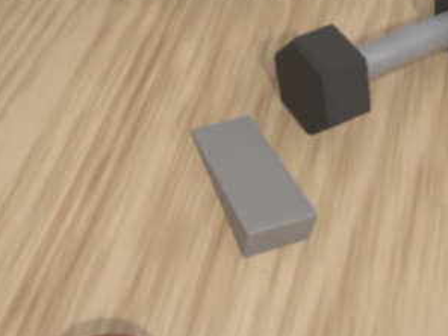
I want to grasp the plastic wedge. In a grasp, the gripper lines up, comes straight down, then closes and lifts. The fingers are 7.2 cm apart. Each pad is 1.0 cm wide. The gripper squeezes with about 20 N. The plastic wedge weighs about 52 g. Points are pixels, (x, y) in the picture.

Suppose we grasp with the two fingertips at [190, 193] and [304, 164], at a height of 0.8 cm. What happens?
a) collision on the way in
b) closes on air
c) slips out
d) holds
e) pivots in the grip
d
